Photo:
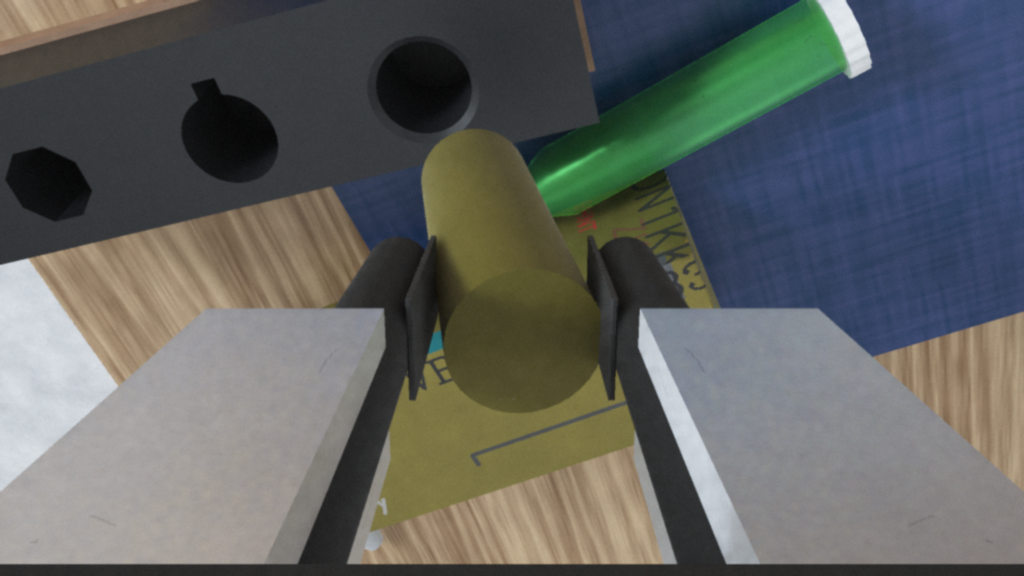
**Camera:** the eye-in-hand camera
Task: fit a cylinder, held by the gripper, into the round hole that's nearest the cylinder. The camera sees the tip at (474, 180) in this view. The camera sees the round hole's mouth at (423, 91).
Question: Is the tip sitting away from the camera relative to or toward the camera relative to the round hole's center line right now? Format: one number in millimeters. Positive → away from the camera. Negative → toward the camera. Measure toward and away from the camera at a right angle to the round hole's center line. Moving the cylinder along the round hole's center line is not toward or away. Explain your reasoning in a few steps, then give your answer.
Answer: Tip at (474, 180), round hole at (423, 91)
Gap along the axis ≈ 34.6 mm
Pushed straight in, it lands at (479, 122)
Its miss has a component of 21.2 px away from the camera
Scale that way ≈ 3.56 px/mm
Offset = 21.2 / 3.56 = 6.0 mm
Answer: 6.0

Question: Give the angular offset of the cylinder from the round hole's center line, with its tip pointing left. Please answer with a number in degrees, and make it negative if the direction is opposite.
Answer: 6

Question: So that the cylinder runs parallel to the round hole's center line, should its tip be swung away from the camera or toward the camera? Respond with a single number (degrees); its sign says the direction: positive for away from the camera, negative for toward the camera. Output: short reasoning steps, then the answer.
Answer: Tip at (474, 180)
50 mm back along its center line: (500, 265)
If it were straight, that would be at (464, 300)
The difference has a component of 37.9 px toward the camera
At about 4.54 px/mm, that's 37.9 / 4.54 = 8.3 mm
Its rear end leans asin(8.3 / 50) = 10° that way, so its tip points away from the camera
Answer: -10
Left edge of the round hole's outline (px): (375, 83)
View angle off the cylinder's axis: 19 degrees
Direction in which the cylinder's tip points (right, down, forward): [-0.13, -0.42, 0.90]
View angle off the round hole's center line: 21 degrees
